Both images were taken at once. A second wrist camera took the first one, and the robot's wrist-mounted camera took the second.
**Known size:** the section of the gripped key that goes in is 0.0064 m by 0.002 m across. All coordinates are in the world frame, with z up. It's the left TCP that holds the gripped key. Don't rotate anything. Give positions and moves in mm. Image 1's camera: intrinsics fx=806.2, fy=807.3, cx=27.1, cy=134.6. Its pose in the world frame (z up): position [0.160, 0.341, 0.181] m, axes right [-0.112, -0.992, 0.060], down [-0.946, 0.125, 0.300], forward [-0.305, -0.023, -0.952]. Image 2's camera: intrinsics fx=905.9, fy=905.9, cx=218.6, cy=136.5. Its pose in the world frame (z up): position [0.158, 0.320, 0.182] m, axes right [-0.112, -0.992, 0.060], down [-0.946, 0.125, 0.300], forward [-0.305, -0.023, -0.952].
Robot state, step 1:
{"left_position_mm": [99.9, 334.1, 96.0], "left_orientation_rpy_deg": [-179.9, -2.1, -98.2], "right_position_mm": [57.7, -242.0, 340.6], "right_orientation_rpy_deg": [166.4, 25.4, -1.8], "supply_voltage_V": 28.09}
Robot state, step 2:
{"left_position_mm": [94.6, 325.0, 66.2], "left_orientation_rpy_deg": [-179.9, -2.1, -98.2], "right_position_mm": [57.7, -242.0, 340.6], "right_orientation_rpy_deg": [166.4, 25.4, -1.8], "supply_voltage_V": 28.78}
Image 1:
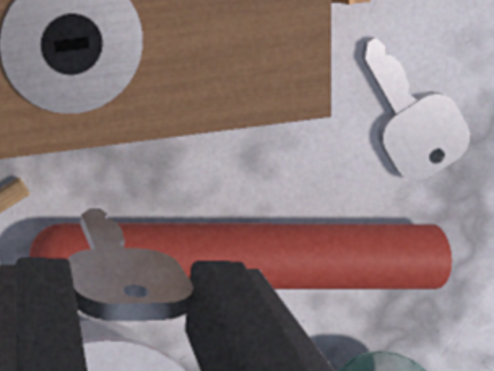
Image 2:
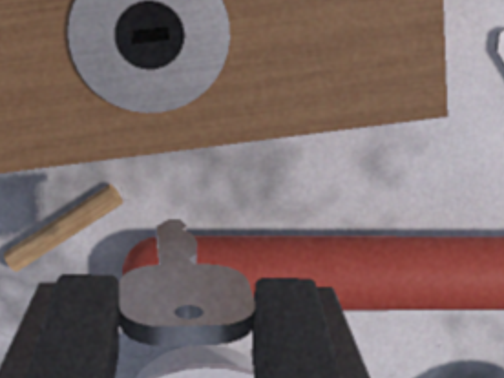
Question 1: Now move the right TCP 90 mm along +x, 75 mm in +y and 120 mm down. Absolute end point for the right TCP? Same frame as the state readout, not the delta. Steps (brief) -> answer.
Now at [57.7, -242.0, 340.6]
Move by [90.0, 75.0, -120.0]
x: 57.7 + 90.0 = 147.7
y: -242.0 + 75.0 = -167.0
z: 340.6 - 120.0 = 220.6
Answer: [147.7, -167.0, 220.6]

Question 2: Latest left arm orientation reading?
[-179.9, -2.1, -98.2]

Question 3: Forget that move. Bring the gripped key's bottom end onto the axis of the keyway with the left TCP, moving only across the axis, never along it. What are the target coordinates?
[125.8, 325.2, 66.2]
